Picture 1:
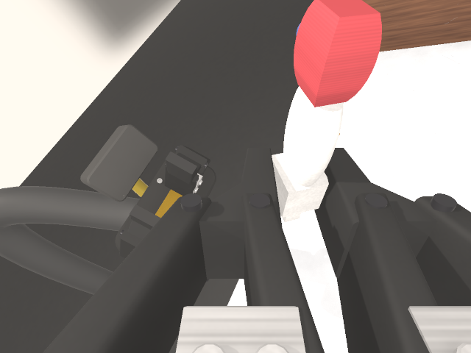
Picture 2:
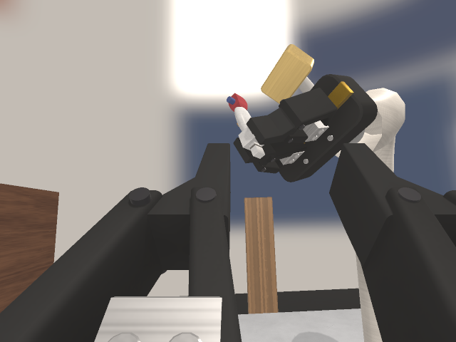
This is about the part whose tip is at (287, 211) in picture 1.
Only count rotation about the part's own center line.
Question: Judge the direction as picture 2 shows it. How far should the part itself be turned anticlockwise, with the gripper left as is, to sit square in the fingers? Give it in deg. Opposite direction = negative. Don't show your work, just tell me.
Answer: 16.4

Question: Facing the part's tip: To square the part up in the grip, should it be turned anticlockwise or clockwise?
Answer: Anticlockwise

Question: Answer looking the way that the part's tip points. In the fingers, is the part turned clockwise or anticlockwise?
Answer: Anticlockwise

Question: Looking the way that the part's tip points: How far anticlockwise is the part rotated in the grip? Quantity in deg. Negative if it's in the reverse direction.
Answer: 16.4
